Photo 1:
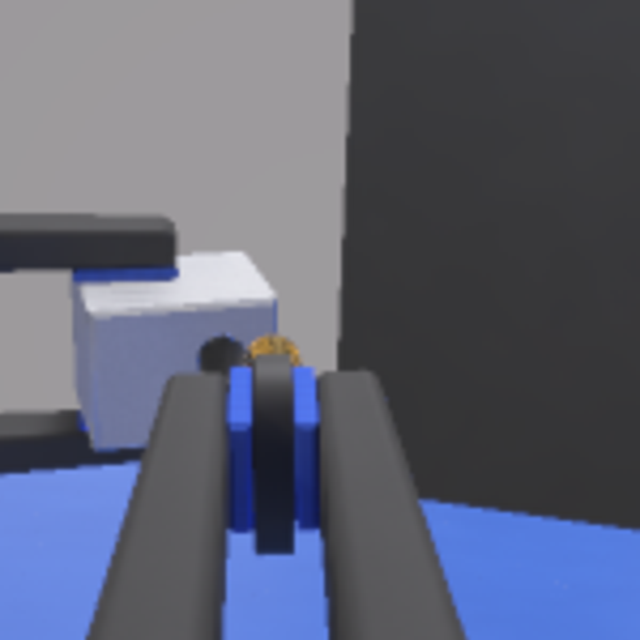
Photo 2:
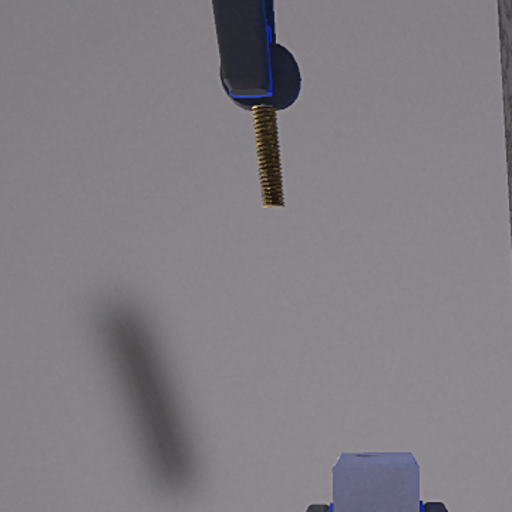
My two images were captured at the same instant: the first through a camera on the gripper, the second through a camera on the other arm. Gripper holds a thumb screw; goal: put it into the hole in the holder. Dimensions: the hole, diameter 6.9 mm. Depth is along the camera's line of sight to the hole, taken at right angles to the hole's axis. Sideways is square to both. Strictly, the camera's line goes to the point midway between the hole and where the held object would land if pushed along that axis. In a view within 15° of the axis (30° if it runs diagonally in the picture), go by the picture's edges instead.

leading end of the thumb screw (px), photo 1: (272, 360)
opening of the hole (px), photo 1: (222, 358)
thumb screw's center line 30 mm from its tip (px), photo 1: (273, 464)
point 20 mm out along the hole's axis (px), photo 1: (249, 407)
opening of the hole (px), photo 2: (368, 455)
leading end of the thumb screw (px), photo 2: (273, 207)
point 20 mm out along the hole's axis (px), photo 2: (366, 382)
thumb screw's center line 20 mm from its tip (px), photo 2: (264, 115)
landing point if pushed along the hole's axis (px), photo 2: (283, 459)
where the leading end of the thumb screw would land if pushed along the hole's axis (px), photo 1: (175, 212)
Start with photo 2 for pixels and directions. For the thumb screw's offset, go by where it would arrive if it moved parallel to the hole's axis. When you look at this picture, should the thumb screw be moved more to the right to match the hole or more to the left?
right
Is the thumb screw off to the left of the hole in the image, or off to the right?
It's off to the left.
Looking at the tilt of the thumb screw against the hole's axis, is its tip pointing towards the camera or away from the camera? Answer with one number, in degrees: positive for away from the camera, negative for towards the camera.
12
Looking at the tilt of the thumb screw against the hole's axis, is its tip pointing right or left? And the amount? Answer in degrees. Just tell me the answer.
right, 3 degrees
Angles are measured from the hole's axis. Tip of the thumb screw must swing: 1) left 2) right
1
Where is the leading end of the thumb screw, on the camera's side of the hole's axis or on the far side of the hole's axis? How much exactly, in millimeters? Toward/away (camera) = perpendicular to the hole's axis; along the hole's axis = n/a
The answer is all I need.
camera's side, 4 mm
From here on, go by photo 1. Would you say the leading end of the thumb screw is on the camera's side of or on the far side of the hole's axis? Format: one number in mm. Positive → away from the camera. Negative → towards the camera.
-23
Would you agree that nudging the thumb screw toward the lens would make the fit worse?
Yes
